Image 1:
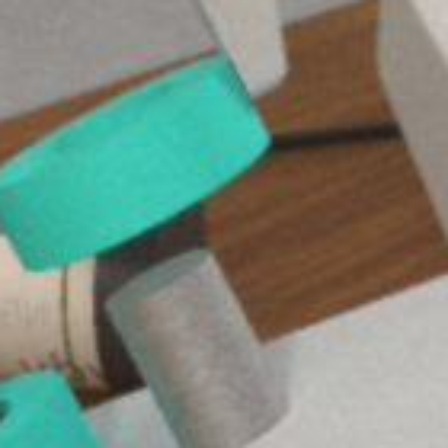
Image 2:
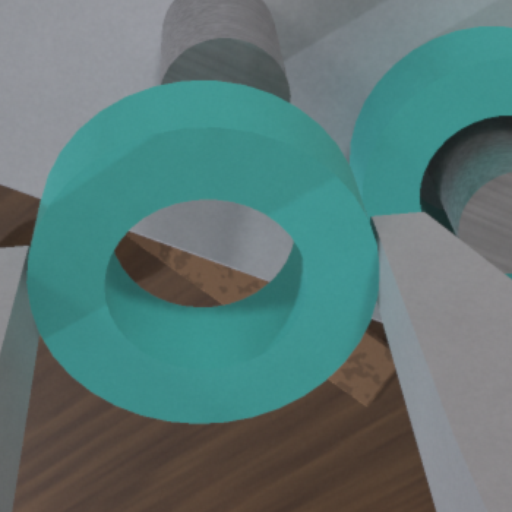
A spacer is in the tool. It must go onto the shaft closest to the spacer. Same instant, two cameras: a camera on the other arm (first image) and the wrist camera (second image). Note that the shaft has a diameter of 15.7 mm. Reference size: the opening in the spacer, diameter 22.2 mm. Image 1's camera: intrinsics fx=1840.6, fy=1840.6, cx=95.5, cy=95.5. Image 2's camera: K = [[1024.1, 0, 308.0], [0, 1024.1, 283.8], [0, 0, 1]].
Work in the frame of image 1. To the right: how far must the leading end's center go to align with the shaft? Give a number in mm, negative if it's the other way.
-3.4
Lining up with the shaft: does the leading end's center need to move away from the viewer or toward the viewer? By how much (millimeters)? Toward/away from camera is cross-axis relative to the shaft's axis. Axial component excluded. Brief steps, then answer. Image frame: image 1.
Image 1: leading end at [146, 203], shaft at [157, 278]
Image 2: leading end at [203, 230], shaft at [225, 101]
Let g be the gap along the axis, d the offset away from image 1's camera, and s the offset to the right in image 1
s ≈ 3.4 mm
In image 1 it looks 9.9 mm out along the axis: 0.98 g + 0.2 d = 9.9
In image 2 it looks 15.0 mm out along the axis: 0.39 g + 0.92 d - 0.05 s = 15.0
Solving: g = 7.4 mm, d = 13.4 mm
Answer: toward, 13.4 mm
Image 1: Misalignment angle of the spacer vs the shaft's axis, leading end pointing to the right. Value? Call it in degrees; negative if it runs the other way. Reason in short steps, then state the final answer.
Leading end at [146, 203]
10 mm back along its center line: [112, 139]
If it were straight, that would be at [112, 139]
The difference has a component of 0.6 px to the left
At about 7.26 px/mm, that's 0.6 / 7.26 = 0.1 mm
Its rear end leans asin(0.1 / 10) = 1° that way, so its leading end points to the right
Answer: 1
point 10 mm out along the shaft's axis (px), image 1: [122, 211]
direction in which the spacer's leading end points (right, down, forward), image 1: [0.47, 0.88, 0.10]
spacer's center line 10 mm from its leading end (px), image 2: [206, 275]
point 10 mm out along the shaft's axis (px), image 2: [228, 137]
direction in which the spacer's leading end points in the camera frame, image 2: [-0.11, -0.54, 0.83]
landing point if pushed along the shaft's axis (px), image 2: [202, 201]
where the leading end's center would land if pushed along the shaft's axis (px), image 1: [170, 249]
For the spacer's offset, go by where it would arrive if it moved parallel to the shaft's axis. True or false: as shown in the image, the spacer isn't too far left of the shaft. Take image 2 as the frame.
False
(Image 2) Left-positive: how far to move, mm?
-3.5 mm
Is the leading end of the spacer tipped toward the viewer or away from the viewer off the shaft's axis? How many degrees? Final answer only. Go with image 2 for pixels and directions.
0°
